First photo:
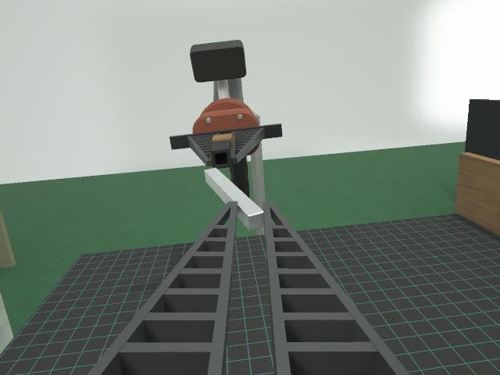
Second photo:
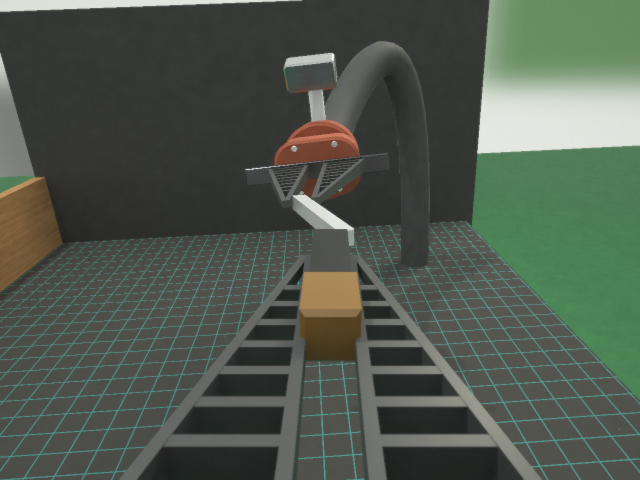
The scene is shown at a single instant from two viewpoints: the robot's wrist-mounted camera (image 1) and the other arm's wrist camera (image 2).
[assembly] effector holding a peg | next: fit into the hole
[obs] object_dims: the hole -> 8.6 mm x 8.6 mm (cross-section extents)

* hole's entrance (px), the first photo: [221, 159]
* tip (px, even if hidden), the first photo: [210, 174]
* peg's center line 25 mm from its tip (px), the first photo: [221, 185]
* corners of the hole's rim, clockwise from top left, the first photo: [214, 154], [226, 152], [227, 164], [216, 165]
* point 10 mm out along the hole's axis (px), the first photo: [220, 162]
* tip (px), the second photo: [345, 238]
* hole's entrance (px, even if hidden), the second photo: [330, 244]
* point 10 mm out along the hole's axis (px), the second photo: [330, 235]
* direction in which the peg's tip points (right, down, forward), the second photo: [0.32, 0.27, -0.91]
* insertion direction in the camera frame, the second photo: [0.00, 0.36, -0.93]
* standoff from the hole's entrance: 21 mm
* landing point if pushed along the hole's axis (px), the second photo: [347, 256]
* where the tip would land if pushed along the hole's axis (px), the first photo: [212, 167]
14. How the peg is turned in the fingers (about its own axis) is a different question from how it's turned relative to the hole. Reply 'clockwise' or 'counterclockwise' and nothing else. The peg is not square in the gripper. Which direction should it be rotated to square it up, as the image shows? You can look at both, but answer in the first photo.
clockwise
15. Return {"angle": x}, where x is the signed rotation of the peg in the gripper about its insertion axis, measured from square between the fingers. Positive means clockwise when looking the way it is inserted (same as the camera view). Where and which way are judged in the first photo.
{"angle": -7}
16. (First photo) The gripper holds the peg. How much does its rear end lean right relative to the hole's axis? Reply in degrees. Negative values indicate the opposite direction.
19
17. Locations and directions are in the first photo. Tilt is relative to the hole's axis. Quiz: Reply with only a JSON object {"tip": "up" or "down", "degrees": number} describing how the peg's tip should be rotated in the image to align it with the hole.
{"tip": "down", "degrees": 2}
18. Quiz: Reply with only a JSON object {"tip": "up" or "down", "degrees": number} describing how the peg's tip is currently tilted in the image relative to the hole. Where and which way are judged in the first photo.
{"tip": "up", "degrees": 2}
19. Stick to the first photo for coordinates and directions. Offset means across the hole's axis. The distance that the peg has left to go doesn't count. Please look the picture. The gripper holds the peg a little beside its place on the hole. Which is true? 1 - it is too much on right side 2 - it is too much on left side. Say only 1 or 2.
2
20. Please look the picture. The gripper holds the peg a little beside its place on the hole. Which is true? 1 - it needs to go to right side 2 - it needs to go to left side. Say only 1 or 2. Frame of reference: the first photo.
1
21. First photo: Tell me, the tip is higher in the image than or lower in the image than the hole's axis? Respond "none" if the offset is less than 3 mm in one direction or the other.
lower
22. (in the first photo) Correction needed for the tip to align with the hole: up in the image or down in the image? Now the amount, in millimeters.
6 mm up
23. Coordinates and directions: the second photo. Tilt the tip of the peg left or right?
Left
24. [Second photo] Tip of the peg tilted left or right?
Right
